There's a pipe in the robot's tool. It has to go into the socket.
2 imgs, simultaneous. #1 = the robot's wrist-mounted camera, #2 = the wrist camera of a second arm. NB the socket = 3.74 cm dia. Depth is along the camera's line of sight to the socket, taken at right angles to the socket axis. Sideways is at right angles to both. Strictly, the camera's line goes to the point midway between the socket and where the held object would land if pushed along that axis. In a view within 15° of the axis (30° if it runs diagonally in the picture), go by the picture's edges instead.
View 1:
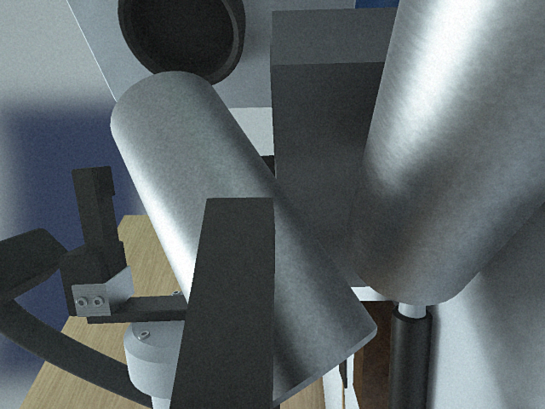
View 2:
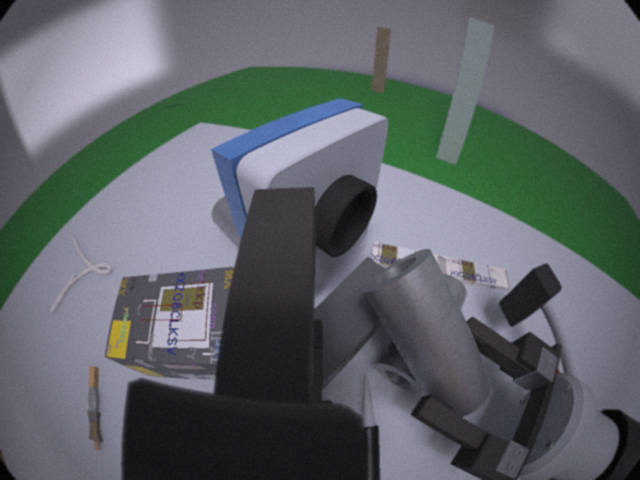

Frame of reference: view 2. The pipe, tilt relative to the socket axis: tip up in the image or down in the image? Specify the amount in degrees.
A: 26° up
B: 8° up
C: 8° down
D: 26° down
A
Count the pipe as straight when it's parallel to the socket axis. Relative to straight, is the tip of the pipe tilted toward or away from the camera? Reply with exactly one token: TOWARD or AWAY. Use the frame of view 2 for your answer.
TOWARD
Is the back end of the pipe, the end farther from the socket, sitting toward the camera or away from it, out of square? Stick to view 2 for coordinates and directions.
Away from it
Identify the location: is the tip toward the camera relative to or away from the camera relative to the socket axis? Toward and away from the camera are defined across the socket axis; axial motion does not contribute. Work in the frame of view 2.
Toward
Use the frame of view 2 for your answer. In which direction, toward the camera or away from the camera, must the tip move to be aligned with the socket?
Away
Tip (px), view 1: [169, 120]
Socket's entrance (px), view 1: [182, 34]
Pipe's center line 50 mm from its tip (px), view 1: [236, 239]
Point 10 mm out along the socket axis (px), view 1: [177, 47]
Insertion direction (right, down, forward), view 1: [-0.01, -0.79, 0.61]
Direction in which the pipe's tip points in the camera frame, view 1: [-0.51, -0.77, 0.39]
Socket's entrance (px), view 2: [355, 222]
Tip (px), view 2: [396, 269]
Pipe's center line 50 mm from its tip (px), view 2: [439, 349]
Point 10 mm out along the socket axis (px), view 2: [370, 232]
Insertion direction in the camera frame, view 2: [-0.75, -0.51, 0.43]
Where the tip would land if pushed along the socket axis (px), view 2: [340, 233]
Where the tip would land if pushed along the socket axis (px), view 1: [185, 67]
